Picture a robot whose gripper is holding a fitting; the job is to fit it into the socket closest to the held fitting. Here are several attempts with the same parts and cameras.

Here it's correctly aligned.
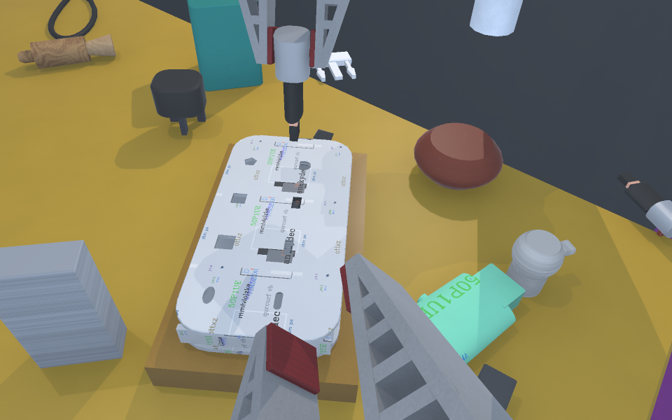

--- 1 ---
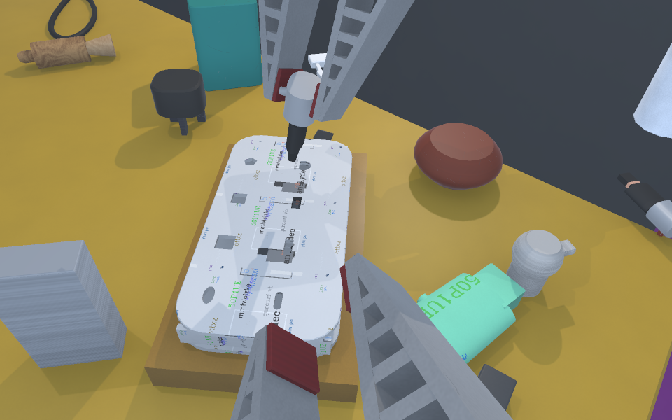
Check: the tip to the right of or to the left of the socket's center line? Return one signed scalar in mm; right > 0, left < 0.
-1

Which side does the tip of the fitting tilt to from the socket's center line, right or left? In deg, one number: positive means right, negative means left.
-7

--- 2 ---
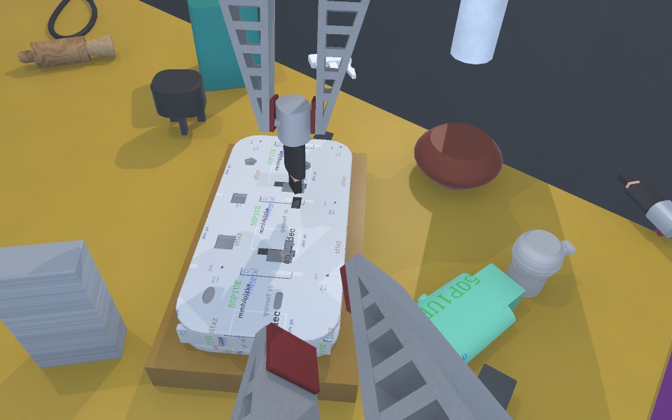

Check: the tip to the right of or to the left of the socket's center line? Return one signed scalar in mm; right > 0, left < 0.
0

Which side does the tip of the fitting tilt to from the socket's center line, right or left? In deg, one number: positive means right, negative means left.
0

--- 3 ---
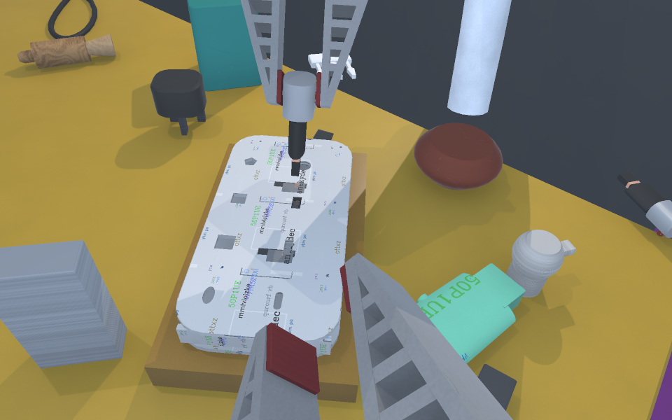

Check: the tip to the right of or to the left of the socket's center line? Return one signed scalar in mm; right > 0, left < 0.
0

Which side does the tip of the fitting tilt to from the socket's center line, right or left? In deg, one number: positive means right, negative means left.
-3

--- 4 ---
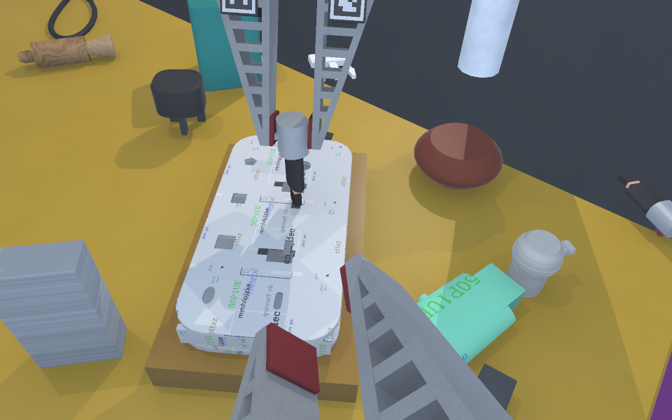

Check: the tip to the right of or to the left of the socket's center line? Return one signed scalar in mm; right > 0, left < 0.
0

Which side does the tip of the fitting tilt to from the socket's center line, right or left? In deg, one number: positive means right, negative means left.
1

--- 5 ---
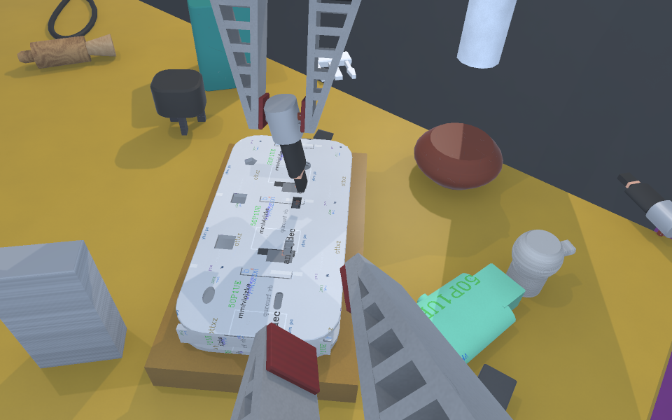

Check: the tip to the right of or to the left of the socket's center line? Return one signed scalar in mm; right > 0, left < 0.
4

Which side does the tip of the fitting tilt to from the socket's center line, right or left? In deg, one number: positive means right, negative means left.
11

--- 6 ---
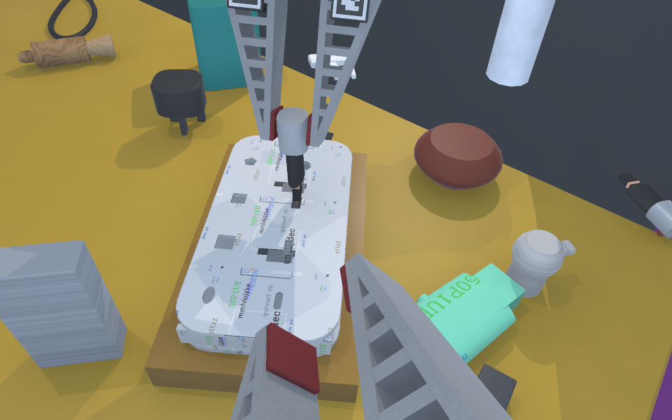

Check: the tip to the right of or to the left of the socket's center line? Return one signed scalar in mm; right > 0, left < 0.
1

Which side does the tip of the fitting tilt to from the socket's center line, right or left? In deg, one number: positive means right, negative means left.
2

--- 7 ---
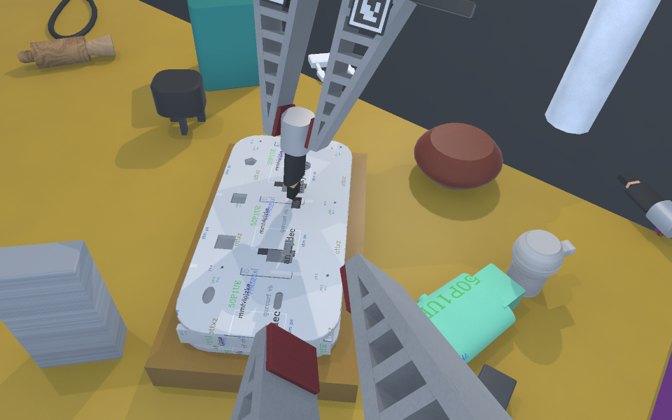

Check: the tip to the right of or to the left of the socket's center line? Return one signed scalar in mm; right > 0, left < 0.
-2

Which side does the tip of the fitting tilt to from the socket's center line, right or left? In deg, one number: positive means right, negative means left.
-4
